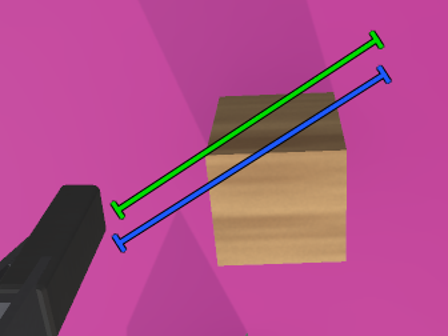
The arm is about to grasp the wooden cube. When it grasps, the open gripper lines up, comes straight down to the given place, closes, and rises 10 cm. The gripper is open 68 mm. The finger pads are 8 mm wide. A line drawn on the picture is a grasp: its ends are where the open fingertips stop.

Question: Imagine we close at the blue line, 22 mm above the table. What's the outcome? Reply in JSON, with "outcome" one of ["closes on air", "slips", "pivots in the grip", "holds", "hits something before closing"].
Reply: {"outcome": "slips"}
